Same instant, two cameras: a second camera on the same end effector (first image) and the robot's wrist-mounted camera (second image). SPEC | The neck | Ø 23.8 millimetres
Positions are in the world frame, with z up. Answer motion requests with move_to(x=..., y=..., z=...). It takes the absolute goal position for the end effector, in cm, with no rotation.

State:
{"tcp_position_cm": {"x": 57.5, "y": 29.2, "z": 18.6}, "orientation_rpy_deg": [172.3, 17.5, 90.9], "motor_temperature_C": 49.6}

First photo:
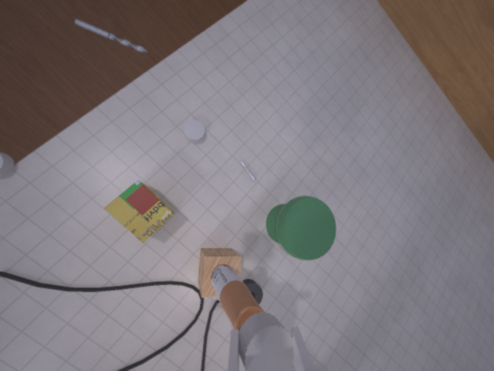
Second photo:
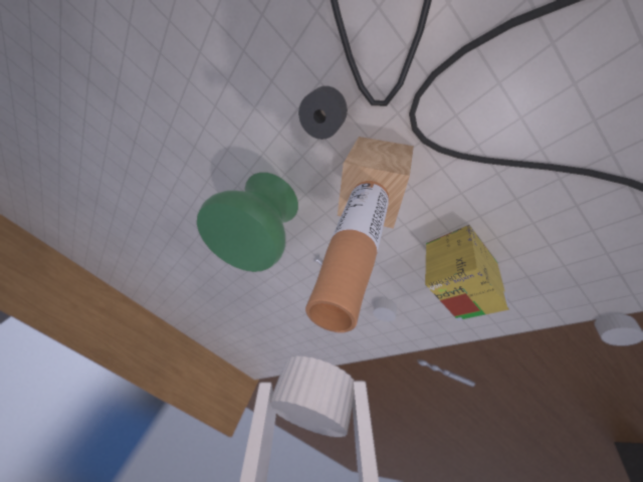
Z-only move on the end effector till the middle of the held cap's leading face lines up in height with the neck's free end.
move_to(x=57.5, y=29.2, z=16.3)

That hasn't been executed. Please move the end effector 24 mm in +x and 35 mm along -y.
move_to(x=59.9, y=25.7, z=18.6)

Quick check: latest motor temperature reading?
49.6 C
